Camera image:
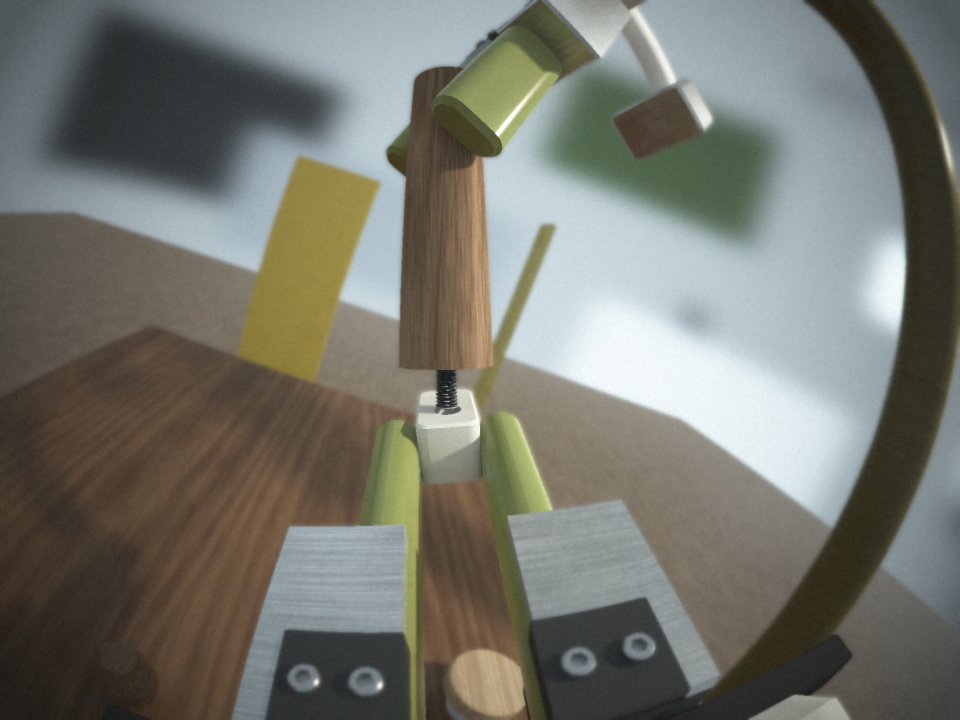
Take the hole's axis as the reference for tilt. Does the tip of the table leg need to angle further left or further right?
Further right
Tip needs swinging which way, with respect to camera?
Away from the camera.
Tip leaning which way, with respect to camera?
Toward the camera.
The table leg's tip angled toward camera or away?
toward
